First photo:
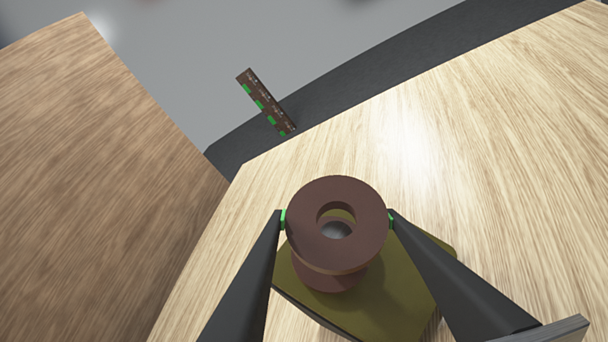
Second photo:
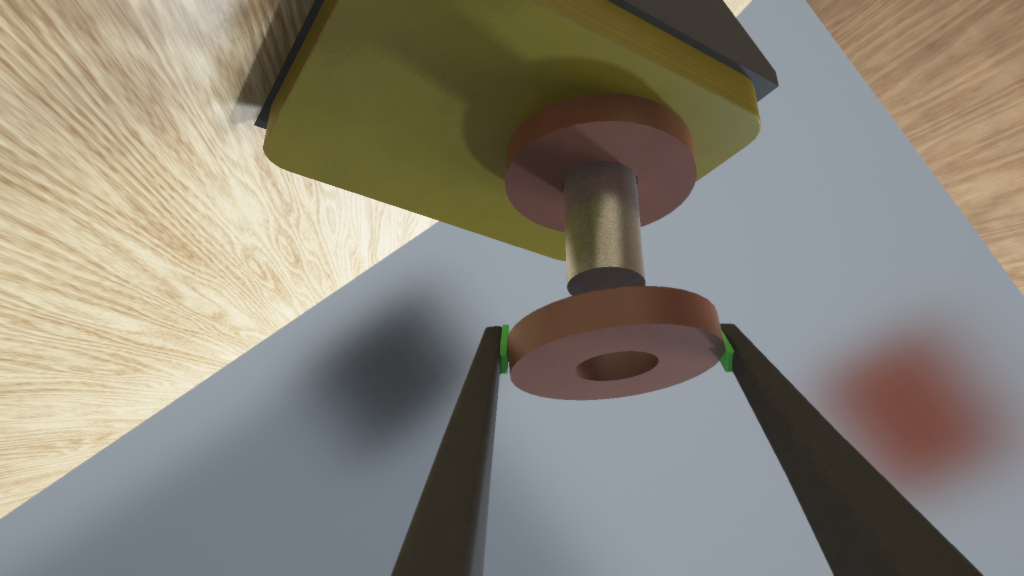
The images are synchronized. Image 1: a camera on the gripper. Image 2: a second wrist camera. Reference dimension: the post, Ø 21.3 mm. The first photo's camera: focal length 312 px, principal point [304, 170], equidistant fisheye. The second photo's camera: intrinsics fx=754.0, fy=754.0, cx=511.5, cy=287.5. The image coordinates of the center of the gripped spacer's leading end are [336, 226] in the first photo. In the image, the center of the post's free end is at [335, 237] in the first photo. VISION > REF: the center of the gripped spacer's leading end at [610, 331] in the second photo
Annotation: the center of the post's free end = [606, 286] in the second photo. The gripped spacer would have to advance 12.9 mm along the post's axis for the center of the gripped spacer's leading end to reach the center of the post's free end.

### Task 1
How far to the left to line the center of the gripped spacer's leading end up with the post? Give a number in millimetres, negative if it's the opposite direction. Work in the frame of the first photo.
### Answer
-1.2

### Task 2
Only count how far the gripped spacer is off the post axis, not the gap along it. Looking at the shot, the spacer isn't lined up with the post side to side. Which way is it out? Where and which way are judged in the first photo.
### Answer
Left

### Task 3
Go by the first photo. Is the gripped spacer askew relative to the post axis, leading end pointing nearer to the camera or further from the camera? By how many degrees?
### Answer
0.8° nearer

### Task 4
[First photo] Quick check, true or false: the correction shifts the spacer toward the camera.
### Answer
True

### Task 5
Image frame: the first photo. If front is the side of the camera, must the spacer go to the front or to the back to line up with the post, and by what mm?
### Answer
To the front, 1.5 mm.

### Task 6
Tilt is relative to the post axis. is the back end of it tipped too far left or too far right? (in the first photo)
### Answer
left

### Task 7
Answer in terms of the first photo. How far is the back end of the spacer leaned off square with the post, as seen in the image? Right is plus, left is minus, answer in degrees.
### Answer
-5.6°

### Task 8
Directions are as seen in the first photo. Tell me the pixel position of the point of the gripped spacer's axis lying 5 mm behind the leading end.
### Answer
[336, 223]

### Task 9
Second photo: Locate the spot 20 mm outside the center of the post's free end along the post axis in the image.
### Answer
[610, 353]

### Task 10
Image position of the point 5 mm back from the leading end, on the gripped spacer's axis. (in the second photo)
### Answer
[613, 349]

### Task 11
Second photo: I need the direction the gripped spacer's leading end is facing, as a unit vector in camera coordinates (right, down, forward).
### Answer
[-0.09, -0.90, 0.43]

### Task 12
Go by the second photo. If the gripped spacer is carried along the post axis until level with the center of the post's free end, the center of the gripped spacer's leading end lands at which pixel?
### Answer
[608, 289]

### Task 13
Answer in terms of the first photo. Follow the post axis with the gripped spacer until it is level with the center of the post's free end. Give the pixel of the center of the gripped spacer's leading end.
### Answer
[334, 234]

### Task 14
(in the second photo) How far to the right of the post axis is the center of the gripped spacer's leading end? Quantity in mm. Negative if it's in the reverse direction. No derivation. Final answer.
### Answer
+0.5
